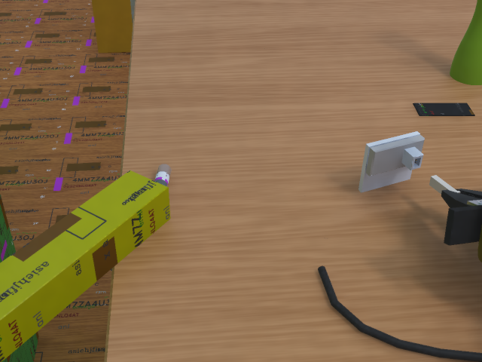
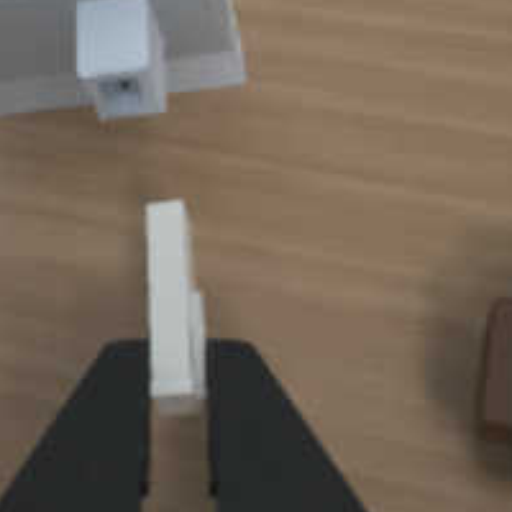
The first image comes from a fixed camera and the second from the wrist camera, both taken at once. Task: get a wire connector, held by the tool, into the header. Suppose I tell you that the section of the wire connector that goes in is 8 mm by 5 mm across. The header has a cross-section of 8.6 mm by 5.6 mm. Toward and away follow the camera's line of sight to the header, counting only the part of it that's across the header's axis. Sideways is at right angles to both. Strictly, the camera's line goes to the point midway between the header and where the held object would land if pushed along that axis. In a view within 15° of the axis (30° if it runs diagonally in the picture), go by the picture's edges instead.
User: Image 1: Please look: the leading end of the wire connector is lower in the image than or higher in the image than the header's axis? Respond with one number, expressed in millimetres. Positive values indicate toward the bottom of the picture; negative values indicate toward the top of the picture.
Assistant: +2.3
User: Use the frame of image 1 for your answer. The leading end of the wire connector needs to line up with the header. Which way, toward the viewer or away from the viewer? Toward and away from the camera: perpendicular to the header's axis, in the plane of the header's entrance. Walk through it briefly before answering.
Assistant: Image 1: tip at (432, 179), header at (417, 162)
Image 2: tip at (169, 214), header at (123, 95)
Let g be the gap along the axis, d the offset away from image 1's camera, and s the offset downward in image 1
s ≈ 2.3 mm
In image 1 it looks 17.5 mm out along the axis: 0.8 g + 0.6 d = 17.5
In image 2 it looks 5.9 mm across the axis (right is positive): 0.85 d - 0.52 s = 5.9
Solving: g = 15.6 mm, d = 8.3 mm
=> Toward
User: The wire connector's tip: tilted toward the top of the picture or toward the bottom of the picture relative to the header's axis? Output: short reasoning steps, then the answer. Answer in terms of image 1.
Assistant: Tip at (432, 179)
10 mm back along its center line: (440, 186)
If it were straight, that would be at (440, 186)
The difference has a component of 0.7 px toward the top of the picture
At about 1.33 px/mm, that's 0.7 / 1.33 = 0.5 mm
Its back end leans asin(0.5 / 10) = 3° that way, so its tip points toward the bottom of the picture
=> Down
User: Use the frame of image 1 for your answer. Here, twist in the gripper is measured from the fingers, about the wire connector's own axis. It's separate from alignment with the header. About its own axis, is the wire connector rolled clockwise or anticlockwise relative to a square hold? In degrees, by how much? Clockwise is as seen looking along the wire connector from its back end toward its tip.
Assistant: Anticlockwise, 9°
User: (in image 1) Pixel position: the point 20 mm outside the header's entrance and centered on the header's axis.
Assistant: (433, 176)
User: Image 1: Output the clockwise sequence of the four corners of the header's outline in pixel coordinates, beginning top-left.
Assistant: (415, 158), (421, 157), (419, 166), (413, 167)
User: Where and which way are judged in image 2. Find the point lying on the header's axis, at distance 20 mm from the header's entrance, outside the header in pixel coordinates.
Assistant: (127, 226)
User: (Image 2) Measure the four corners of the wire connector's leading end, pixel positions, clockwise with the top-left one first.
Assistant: (146, 203), (182, 199), (191, 224), (157, 228)
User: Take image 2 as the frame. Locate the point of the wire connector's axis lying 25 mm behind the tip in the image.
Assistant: (176, 383)
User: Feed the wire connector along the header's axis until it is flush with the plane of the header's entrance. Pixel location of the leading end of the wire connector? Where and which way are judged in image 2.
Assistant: (164, 116)
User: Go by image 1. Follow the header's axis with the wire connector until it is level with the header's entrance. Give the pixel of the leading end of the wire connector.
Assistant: (420, 168)
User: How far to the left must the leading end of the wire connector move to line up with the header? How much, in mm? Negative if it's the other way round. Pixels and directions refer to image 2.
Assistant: +5.8
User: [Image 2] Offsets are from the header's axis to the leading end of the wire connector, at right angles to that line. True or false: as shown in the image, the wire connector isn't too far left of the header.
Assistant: True
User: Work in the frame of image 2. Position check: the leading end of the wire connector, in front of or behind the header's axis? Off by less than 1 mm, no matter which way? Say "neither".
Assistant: Behind
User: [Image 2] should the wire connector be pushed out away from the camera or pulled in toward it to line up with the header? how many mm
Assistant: pulled in toward the camera, 6.4 mm
